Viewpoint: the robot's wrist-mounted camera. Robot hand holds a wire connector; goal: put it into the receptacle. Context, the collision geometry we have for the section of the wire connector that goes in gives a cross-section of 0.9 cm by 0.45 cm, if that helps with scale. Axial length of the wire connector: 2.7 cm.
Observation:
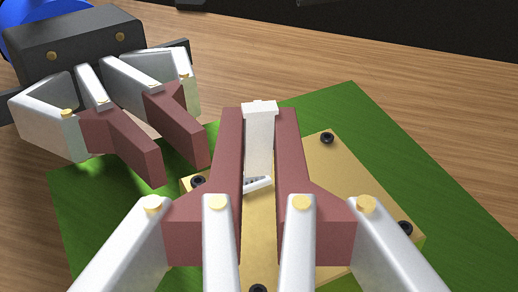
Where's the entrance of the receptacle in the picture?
[251, 177]
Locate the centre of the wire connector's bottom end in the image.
[257, 172]
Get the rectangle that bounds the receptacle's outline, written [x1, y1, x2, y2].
[237, 168, 266, 186]
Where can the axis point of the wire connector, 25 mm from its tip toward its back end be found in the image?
[259, 113]
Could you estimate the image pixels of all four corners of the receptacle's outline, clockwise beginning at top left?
[237, 177], [260, 168], [266, 177], [243, 186]
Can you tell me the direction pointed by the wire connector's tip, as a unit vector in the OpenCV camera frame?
[-0.03, 0.74, 0.67]
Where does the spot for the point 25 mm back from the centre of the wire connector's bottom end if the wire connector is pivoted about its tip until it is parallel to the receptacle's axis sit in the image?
[259, 115]
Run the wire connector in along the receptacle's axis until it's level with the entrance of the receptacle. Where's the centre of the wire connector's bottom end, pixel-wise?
[256, 191]
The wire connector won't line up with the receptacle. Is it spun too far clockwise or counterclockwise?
It's spun 16° too far clockwise.
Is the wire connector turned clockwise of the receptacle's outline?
Yes.
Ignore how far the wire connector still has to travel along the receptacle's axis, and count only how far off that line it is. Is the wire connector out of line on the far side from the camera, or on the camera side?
On the camera side, 6.5 mm.
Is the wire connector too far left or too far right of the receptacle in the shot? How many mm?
Right, 1.8 mm
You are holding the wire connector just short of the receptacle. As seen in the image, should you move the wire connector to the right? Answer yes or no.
No
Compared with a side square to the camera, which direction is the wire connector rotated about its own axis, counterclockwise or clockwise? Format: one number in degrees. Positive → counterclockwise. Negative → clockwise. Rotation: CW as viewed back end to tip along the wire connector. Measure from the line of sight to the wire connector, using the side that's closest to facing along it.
12
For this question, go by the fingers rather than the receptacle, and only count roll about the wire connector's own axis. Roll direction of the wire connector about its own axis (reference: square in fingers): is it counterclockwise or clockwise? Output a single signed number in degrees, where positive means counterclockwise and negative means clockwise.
10
